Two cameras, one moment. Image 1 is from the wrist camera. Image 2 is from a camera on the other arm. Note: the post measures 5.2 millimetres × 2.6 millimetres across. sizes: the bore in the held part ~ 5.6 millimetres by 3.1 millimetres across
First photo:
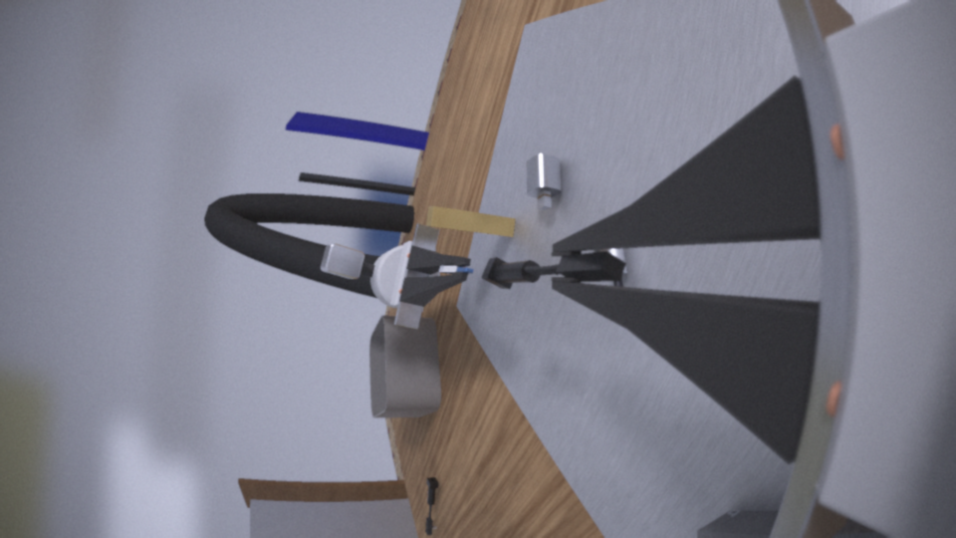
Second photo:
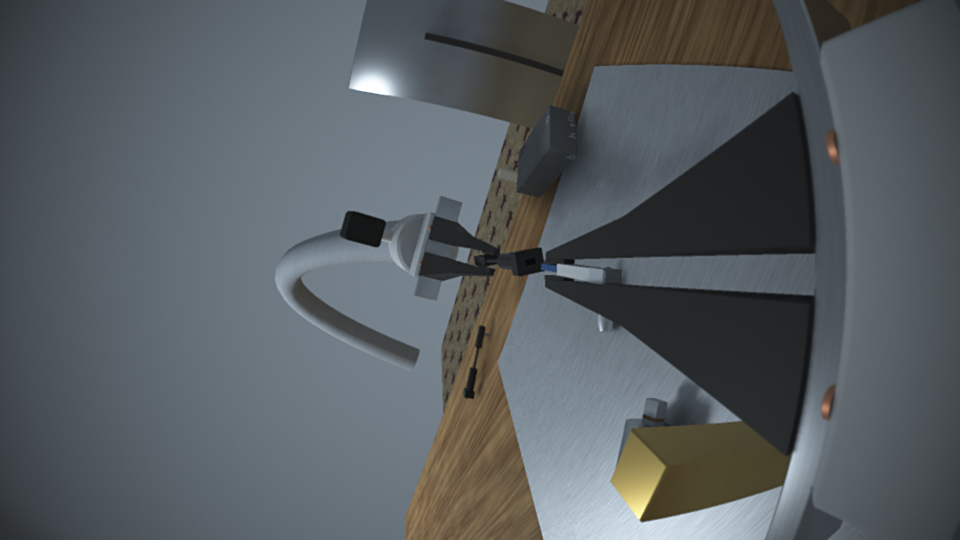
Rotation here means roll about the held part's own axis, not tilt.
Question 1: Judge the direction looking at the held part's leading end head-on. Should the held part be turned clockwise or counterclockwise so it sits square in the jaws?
Clockwise
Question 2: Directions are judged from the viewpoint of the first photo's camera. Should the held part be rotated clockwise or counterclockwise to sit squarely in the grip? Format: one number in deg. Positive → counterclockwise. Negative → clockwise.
25
